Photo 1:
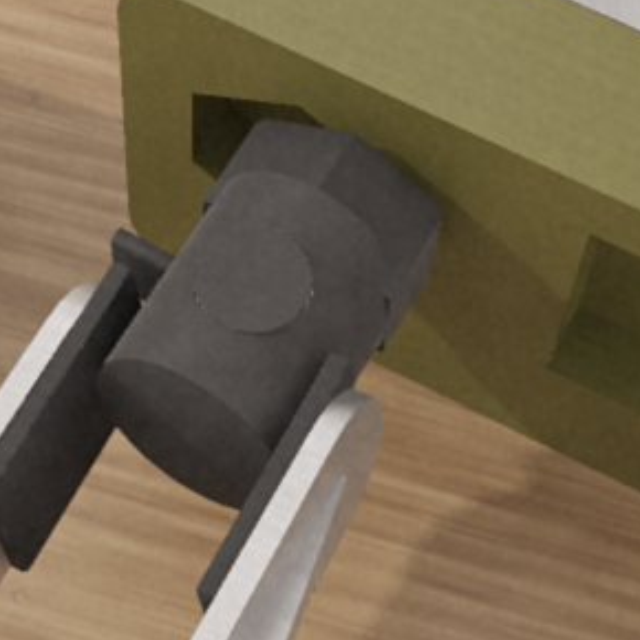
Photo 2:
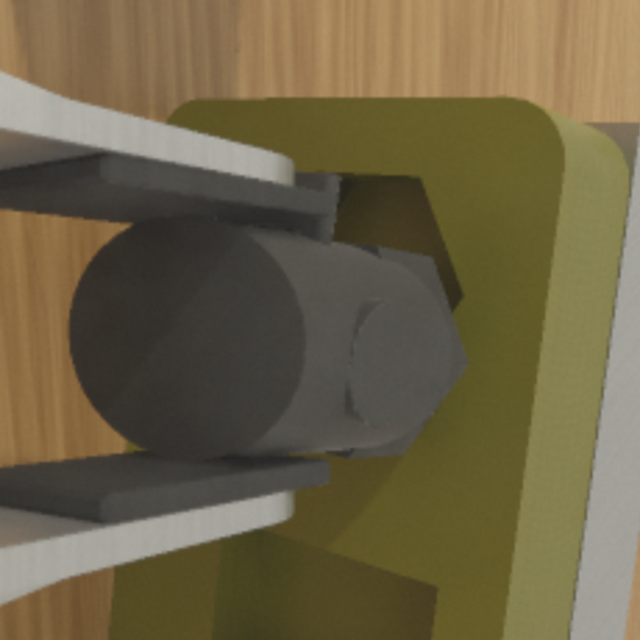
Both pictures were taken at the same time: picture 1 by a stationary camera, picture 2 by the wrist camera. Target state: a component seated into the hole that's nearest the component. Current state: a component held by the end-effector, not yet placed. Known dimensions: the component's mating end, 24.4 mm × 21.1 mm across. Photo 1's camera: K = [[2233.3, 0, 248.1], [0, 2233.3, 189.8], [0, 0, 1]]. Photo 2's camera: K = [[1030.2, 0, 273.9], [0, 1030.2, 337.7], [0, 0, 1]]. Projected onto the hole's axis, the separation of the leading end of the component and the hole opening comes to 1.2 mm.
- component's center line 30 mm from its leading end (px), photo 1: (198, 425)
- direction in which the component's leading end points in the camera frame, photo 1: [0.51, -0.76, 0.41]
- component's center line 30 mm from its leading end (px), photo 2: (187, 336)
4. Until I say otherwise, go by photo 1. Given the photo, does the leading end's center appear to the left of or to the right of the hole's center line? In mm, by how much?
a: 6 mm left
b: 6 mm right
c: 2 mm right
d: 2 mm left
b
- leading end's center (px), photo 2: (376, 348)
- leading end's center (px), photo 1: (350, 190)
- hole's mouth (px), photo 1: (294, 176)
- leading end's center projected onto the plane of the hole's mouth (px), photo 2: (382, 348)
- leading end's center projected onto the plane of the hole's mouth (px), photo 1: (355, 181)
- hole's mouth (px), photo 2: (353, 282)
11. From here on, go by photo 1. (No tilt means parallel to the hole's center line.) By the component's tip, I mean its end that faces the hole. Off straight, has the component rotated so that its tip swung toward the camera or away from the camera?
Toward the camera
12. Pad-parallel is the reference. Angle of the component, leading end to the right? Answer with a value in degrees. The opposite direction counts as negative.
2
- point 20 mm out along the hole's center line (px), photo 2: (239, 273)
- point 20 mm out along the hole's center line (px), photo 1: (202, 327)
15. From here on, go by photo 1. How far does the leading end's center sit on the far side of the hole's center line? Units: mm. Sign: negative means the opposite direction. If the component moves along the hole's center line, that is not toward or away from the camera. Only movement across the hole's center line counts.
-6
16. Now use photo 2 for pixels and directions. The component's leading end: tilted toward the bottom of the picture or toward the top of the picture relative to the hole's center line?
down
